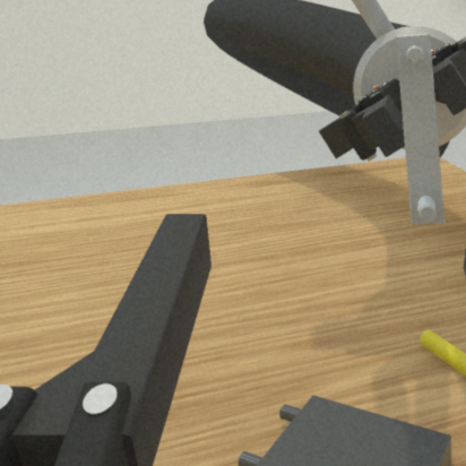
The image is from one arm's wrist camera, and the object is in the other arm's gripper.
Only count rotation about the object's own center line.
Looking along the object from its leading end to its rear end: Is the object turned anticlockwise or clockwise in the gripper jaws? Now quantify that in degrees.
28° clockwise

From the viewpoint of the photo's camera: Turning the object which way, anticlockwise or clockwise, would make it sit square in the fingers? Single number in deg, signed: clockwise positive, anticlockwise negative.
-28

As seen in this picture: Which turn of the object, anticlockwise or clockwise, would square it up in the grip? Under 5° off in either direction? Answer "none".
anticlockwise

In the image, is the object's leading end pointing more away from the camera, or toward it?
toward
